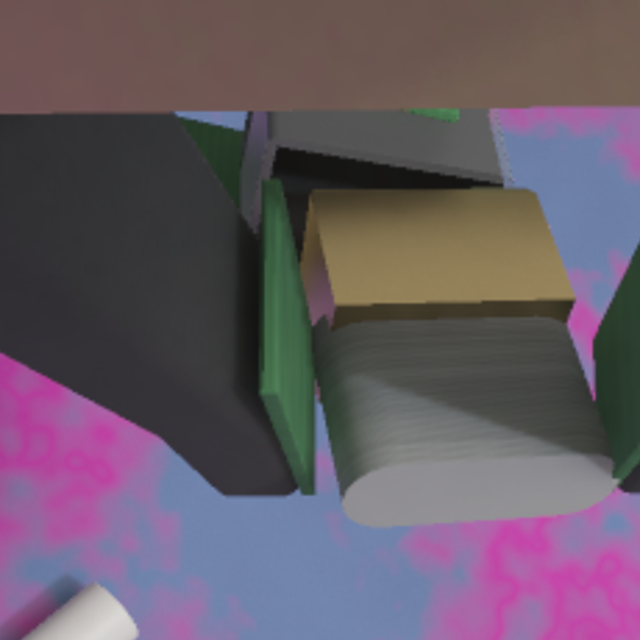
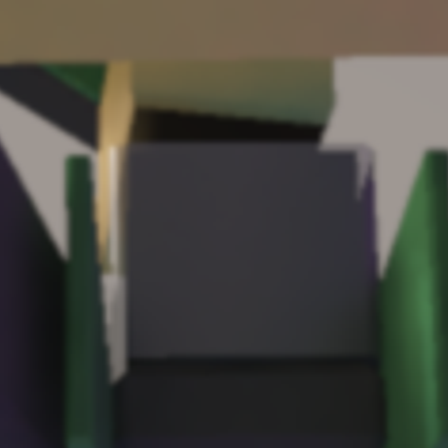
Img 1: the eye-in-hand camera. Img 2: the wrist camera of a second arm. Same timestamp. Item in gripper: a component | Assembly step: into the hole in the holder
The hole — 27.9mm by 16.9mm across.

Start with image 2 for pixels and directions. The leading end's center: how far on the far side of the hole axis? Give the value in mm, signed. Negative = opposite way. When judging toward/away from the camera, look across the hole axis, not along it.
3.6

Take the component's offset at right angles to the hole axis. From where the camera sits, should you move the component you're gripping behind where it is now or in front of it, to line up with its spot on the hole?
In front

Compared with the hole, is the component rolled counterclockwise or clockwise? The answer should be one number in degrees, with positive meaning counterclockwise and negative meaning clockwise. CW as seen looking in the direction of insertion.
6

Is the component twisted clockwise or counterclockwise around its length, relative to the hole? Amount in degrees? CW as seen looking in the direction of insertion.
counterclockwise, 6 degrees

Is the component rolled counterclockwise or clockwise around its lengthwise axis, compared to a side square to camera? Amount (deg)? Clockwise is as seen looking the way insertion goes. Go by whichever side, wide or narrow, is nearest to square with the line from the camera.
counterclockwise, 9 degrees

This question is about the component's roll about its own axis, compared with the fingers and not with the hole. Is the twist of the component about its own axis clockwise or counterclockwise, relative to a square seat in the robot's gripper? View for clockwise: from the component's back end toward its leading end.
clockwise

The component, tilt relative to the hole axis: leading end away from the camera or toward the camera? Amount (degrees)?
toward, 7 degrees

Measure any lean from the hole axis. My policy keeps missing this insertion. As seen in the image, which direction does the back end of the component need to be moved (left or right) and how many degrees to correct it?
Left, 2 degrees
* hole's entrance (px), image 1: (375, 221)
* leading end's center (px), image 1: (411, 237)
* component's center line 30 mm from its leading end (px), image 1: (466, 431)
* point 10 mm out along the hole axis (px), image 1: (382, 275)
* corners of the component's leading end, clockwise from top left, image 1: (314, 189), (527, 188), (498, 281), (300, 285)
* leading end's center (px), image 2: (205, 204)
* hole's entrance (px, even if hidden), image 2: (230, 232)
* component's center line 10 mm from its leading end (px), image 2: (206, 106)
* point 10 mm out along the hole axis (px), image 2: (227, 121)
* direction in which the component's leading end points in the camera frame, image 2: [-0.03, 0.93, -0.37]
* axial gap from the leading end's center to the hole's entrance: 4.3 mm
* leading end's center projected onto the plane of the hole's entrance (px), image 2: (206, 251)
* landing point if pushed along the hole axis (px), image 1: (408, 215)

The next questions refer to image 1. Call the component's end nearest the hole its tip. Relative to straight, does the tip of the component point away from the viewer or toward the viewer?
toward

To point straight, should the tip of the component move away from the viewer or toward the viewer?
away
